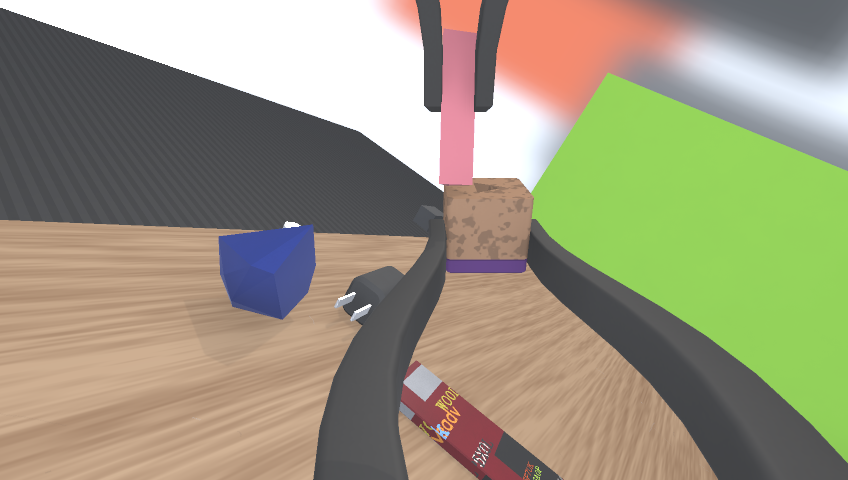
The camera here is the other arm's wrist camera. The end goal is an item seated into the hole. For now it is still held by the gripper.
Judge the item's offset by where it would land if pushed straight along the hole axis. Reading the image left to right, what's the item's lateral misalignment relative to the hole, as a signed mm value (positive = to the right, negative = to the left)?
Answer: -11.1 mm
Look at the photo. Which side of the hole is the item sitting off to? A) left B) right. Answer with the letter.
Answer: A
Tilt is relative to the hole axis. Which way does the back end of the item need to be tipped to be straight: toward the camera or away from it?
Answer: The back end needs to be tipped toward the camera.
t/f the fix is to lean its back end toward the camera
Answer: true
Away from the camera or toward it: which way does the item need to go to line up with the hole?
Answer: away
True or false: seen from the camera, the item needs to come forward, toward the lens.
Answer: False
